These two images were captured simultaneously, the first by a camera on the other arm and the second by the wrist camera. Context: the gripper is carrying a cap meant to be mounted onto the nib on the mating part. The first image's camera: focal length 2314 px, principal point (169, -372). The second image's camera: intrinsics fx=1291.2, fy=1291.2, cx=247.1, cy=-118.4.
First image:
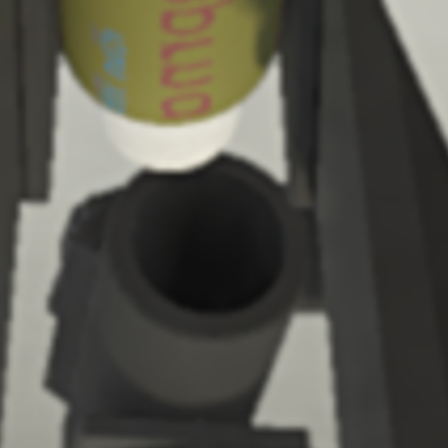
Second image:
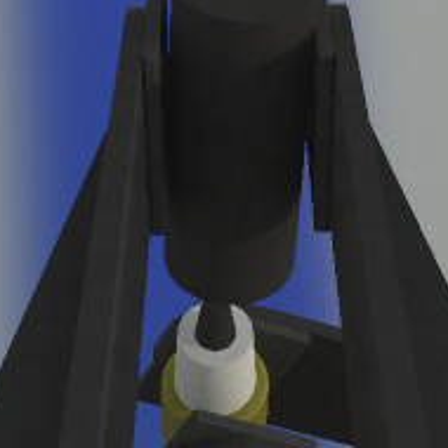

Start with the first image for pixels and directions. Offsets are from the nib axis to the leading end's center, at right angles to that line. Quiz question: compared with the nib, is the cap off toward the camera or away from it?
Toward it

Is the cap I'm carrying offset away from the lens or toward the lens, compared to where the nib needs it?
It's offset toward the lens.

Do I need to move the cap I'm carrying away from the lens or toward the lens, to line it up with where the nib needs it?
I need to move it away from the lens.

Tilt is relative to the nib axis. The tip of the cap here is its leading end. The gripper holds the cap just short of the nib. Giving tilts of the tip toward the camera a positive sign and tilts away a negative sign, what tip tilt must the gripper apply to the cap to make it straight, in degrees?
+2°

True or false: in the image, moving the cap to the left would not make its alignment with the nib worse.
True

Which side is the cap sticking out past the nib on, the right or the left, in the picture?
right

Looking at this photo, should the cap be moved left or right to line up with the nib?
It should be moved left.

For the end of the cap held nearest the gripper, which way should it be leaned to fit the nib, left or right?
right

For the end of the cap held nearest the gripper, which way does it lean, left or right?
left

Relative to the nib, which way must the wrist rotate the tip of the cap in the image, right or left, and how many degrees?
Left, 7 degrees
